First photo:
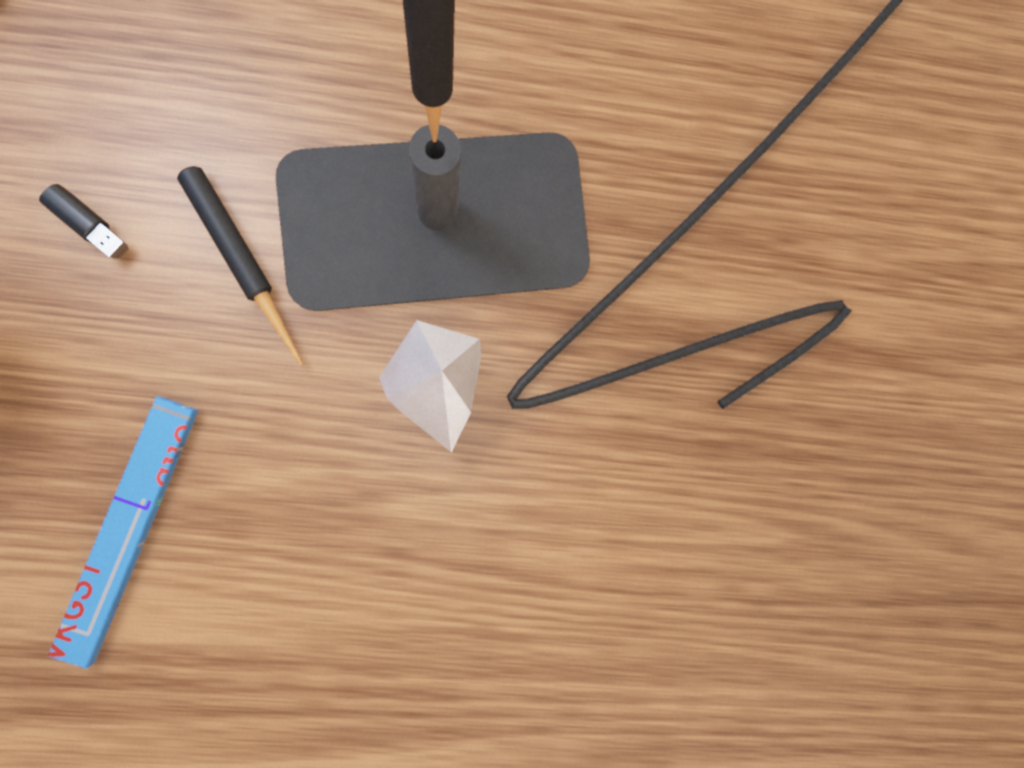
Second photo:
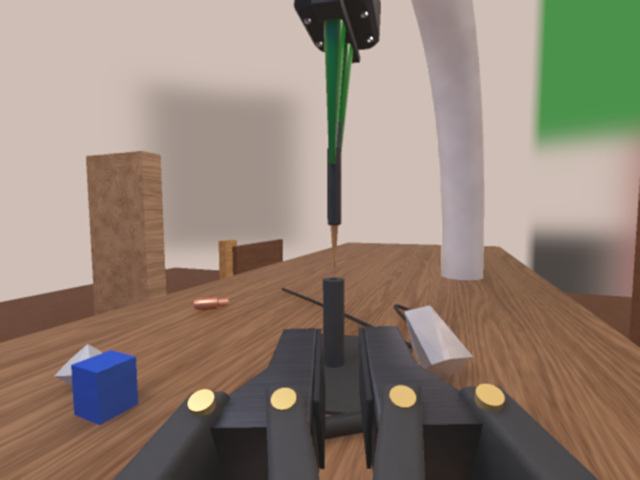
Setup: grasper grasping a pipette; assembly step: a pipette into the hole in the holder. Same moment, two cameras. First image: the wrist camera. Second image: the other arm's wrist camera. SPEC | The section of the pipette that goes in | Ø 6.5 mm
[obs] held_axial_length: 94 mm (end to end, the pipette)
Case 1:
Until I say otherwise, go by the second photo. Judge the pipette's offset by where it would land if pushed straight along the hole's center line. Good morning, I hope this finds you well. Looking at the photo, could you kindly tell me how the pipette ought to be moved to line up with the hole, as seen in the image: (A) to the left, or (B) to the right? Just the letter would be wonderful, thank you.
A

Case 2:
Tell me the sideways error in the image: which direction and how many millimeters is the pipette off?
Right, 0.7 mm

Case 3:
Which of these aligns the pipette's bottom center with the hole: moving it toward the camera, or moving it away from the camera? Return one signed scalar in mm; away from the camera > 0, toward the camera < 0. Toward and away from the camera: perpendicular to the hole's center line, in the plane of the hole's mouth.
0.2
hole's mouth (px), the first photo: [435, 149]
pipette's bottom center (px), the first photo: [434, 140]
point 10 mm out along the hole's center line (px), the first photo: [434, 137]
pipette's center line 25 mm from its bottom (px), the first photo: [433, 104]
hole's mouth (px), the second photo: [333, 279]
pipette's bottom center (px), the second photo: [334, 267]
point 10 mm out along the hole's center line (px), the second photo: [333, 266]
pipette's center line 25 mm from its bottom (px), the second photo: [334, 236]
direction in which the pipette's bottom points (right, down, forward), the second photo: [0.01, 1.00, 0.08]
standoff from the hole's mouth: 9.3 mm
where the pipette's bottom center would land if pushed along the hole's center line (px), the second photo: [334, 279]
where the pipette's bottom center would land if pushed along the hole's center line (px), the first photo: [435, 151]

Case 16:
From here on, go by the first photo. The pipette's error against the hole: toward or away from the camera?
Toward

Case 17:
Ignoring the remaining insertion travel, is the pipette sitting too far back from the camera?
No.

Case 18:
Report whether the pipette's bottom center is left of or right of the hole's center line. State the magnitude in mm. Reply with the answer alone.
0.0 mm
